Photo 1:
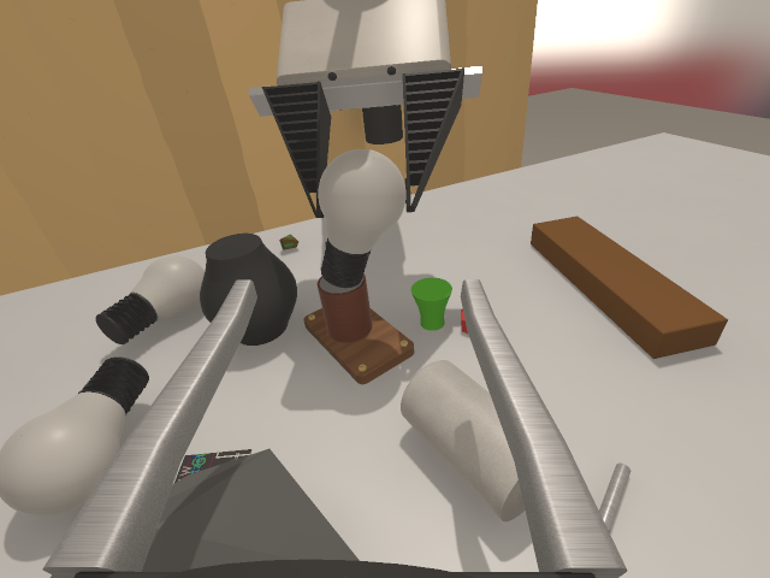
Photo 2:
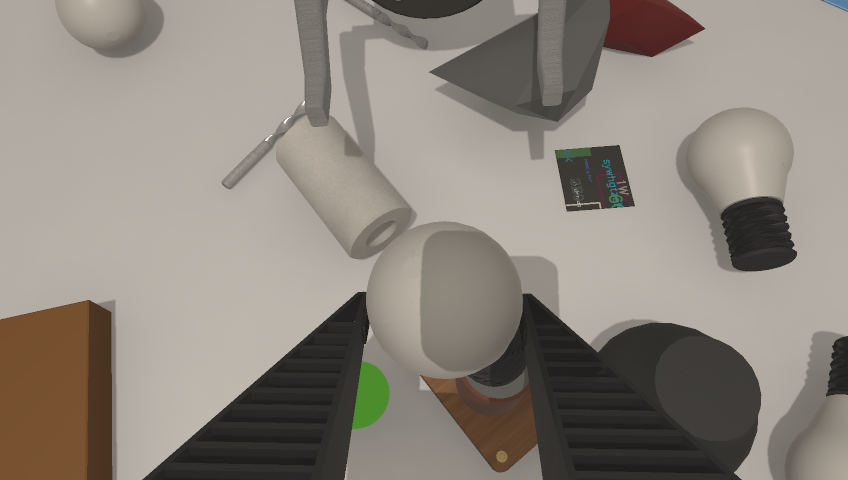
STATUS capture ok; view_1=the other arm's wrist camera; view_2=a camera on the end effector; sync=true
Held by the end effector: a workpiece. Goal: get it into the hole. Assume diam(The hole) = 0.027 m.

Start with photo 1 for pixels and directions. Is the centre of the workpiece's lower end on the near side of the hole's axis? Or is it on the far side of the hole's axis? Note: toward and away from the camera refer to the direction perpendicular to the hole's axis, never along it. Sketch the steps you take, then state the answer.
Photo 1: lower end at (341, 274), hole at (341, 280)
Photo 2: lower end at (496, 353), hole at (497, 361)
Let g be the gap along the axis, d the offset away from photo 1's camera, and s the offset to the right in photo 1
s ≈ 0.5 mm
In photo 1 it looks 3.4 mm out along the axis: 0.84 g + 0.54 d = 3.4
In photo 2 it looks 2.5 mm out along the axis: 0.23 g - 0.77 d - 0.6 s = 2.5
Solving: g = 5.4 mm, d = -2.0 mm
Final answer: Near side
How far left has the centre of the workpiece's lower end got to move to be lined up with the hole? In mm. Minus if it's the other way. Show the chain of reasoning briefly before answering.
Lower end at (341, 274), hole at (341, 280)
Gap along the axis ≈ 5.3 mm
Pushed straight in, it lands at (342, 282)
Its miss has a component of 0.9 px right
Scale that way ≈ 1.64 px/mm
Offset = 0.9 / 1.64 = 0.5 mm
Final answer: 0.5
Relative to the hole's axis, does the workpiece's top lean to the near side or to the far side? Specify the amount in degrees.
Near side, 10 degrees
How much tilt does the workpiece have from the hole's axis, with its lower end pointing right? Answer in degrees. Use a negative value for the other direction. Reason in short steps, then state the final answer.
Lower end at (341, 274)
50 mm back along its center line: (360, 202)
If it were straight, that would be at (327, 196)
The difference has a component of 31.1 px right
At about 1.89 px/mm, that's 31.1 / 1.89 = 16.5 mm
Its top leans asin(16.5 / 50) = 19° that way, so its lower end points left
Final answer: -19
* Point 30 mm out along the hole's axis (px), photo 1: (333, 236)
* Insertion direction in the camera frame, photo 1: [0.09, 0.82, 0.57]
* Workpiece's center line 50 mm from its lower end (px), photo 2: (449, 304)
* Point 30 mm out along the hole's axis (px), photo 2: (505, 342)
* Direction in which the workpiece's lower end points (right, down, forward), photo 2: [0.38, 0.45, 0.81]
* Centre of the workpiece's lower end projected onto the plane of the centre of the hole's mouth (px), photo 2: (494, 356)
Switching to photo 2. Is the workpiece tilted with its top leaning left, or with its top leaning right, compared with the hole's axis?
Left
